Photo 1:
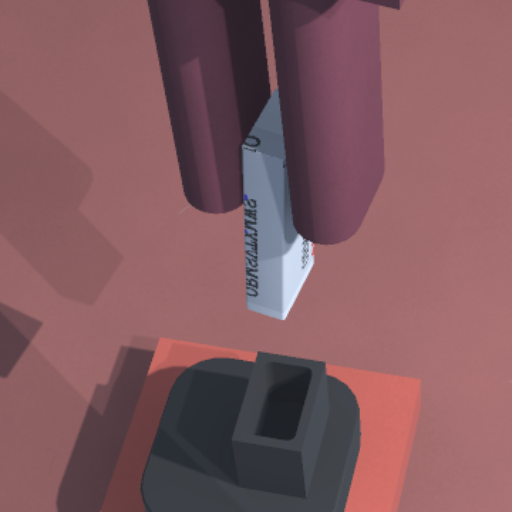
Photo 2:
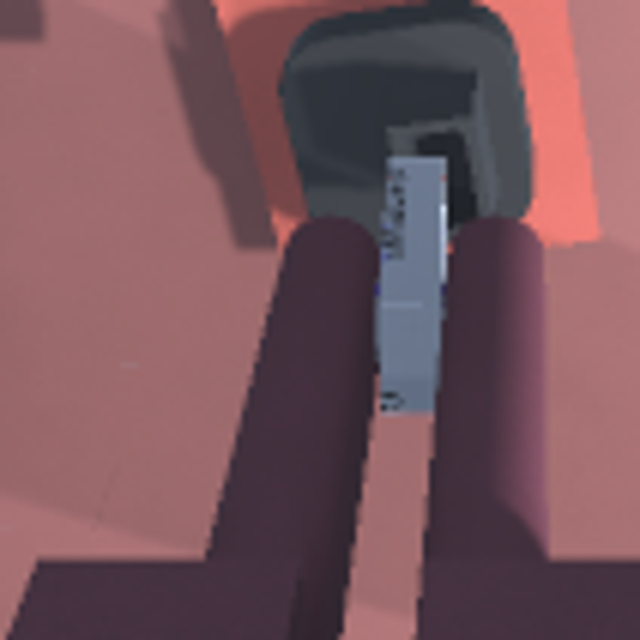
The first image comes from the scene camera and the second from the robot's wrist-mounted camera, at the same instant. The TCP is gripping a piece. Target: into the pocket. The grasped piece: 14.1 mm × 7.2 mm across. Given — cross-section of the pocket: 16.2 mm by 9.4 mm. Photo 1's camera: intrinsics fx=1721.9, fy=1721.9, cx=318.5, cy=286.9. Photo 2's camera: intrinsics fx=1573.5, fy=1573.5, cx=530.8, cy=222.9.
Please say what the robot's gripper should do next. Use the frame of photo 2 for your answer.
Swing the piece's tail end 2° to the left and 3° away from the viewer, pivoting on its tip. Twist it 9° anticlockwise, as seen from its tail end. Shift the piece 2.9 mm to the right and 8.5 mm away from the viewer. Then slide it straight in.
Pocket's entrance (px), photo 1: (279, 400)
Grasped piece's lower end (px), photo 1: (280, 285)
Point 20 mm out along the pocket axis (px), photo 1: (271, 337)
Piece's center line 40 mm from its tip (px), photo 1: (279, 126)
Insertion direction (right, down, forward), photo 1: [0.05, 0.60, 0.80]
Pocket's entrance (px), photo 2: (441, 181)
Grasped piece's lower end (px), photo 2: (418, 203)
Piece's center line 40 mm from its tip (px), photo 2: (411, 357)
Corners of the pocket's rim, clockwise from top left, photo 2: (400, 137), (463, 129), (481, 224), (421, 231)
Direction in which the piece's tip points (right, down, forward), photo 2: [-0.05, -0.44, 0.90]
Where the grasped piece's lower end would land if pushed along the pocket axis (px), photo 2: (428, 128)
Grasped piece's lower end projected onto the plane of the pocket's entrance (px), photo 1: (288, 360)
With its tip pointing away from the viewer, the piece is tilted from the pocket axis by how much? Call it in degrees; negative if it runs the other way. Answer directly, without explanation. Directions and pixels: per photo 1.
-1
